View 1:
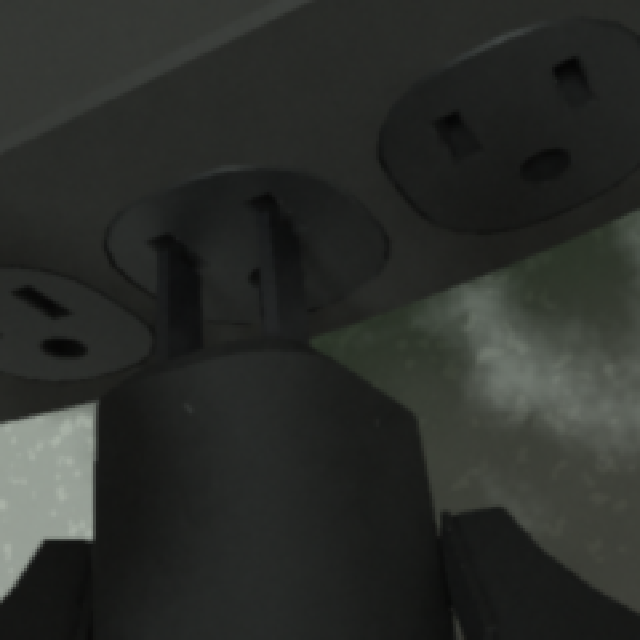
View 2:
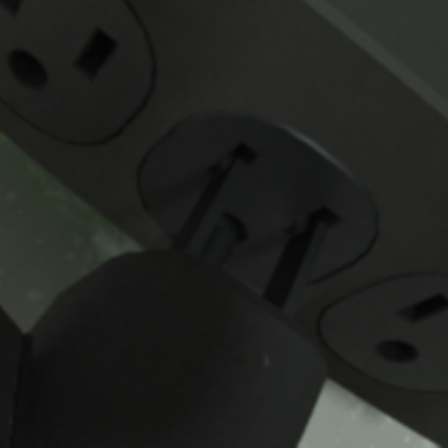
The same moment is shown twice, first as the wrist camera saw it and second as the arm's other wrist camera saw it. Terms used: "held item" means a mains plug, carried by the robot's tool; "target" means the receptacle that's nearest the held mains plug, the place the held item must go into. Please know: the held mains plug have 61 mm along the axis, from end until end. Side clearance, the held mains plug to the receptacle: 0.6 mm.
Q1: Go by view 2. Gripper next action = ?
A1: It's lined up and straight, so slide it straight in.
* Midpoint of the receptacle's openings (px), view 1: (250, 256)
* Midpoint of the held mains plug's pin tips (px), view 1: (251, 263)
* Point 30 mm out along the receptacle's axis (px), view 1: (270, 512)
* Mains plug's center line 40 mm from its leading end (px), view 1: (282, 621)
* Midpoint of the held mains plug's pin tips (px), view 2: (246, 217)
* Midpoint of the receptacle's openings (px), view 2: (249, 212)
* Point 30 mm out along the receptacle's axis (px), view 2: (132, 416)
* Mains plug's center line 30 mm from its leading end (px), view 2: (127, 423)
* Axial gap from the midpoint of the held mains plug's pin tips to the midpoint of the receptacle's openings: 0.9 mm
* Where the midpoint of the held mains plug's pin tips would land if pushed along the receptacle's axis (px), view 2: (248, 212)
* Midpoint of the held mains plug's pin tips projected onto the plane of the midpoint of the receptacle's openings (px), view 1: (251, 257)
